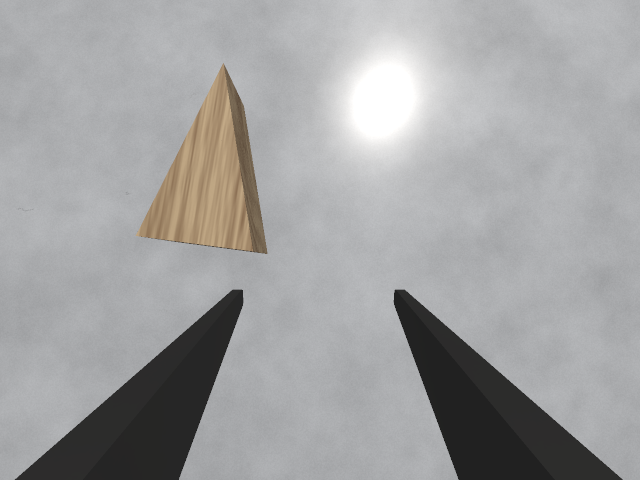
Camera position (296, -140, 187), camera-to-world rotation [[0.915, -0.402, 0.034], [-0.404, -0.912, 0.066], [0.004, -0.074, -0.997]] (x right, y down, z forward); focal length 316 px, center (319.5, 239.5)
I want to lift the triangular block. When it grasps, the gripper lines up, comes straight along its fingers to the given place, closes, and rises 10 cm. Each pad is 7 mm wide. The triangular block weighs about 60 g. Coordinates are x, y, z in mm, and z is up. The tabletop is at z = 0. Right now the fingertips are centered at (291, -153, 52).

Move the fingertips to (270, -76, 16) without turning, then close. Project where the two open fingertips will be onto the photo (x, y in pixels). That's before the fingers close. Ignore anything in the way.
(170, 175) and (286, 175)

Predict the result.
It's held firmly, and lifts cleanly.
